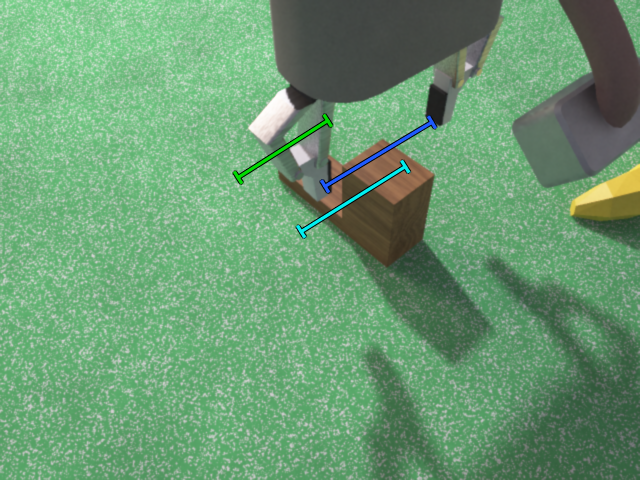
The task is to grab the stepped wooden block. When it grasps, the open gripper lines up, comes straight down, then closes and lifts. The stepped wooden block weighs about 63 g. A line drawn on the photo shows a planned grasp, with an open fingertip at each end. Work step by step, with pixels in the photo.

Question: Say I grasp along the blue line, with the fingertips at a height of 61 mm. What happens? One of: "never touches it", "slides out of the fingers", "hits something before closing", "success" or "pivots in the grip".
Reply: Open fingertips: (325, 186) and (431, 122)
Way in: clear.
Between the pads: nothing. They close 2 mm short of it.
Answer: never touches it
